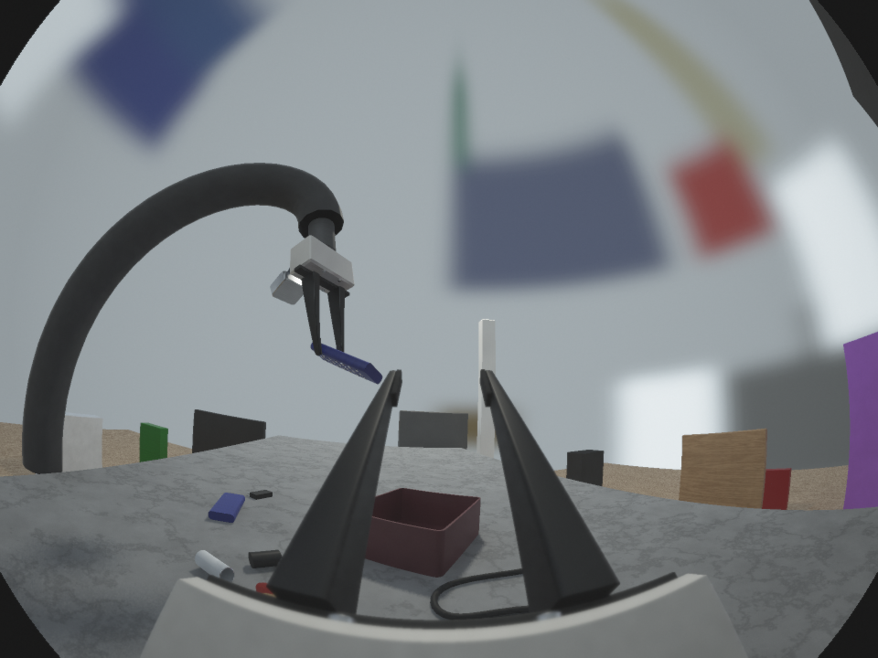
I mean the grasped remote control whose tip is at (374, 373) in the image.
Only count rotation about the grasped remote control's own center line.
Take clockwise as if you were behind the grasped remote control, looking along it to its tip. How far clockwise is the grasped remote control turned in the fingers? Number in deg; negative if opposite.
-20
